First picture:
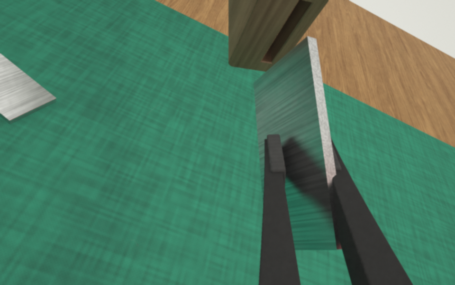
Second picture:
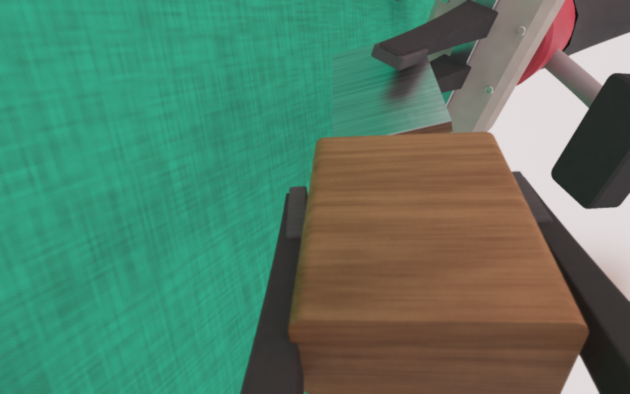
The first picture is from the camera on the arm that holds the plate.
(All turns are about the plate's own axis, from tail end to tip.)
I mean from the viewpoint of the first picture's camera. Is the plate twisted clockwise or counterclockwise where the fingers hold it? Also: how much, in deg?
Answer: Clockwise, 31°
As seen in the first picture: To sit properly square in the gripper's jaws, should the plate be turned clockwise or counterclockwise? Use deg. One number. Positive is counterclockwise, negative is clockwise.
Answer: 31
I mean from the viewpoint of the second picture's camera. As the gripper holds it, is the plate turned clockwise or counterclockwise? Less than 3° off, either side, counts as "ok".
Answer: Counterclockwise
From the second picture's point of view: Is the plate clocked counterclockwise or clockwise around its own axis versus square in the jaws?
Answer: Counterclockwise
